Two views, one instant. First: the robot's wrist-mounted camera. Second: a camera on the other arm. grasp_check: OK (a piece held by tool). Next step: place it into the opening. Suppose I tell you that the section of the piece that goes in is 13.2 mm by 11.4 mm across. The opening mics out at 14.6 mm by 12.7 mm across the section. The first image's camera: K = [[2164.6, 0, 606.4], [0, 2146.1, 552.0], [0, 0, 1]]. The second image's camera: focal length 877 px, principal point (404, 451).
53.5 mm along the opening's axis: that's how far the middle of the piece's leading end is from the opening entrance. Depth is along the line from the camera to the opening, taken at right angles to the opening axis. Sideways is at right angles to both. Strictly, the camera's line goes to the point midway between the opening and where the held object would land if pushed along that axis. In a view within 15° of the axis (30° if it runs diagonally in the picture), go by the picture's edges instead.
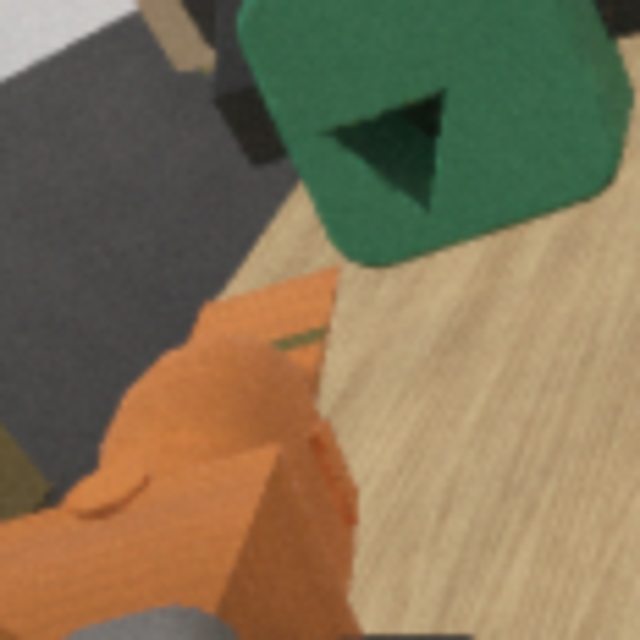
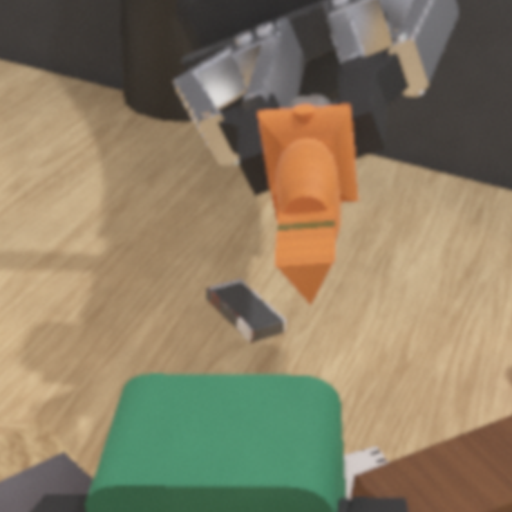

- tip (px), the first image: (289, 319)
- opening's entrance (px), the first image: (399, 147)
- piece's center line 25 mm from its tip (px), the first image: (252, 441)
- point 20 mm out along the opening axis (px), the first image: (369, 204)
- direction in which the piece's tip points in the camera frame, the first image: [-0.01, -0.49, 0.87]
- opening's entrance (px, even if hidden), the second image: (275, 462)
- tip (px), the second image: (306, 278)
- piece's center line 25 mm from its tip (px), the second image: (308, 220)
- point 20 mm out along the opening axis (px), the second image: (286, 385)
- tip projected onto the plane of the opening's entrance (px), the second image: (283, 459)
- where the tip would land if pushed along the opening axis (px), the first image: (385, 145)

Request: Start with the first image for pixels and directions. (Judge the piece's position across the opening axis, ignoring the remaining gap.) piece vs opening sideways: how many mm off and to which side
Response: 1.6 mm, left

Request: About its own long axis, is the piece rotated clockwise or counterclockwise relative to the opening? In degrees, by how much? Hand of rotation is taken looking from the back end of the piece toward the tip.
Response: 3° clockwise

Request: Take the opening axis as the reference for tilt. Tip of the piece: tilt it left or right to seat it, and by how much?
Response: Right by 5°

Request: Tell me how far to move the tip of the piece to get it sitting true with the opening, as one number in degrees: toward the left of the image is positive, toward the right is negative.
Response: -5°
